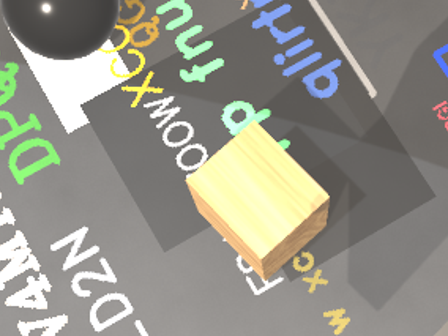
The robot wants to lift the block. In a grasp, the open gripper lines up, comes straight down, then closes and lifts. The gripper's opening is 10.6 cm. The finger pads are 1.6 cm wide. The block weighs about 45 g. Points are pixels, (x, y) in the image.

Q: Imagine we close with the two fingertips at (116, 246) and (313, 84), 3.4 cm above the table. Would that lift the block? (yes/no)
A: yes
